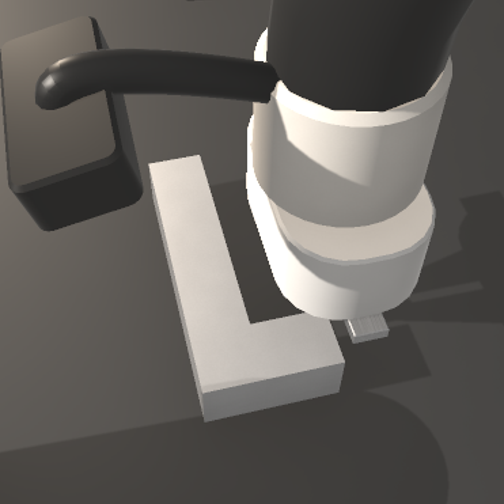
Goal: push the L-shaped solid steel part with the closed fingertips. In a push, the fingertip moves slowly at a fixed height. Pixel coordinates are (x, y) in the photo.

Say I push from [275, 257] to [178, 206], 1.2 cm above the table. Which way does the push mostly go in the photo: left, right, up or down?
left

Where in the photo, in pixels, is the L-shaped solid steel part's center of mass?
[219, 292]

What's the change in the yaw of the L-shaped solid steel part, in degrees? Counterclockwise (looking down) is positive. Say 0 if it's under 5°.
14
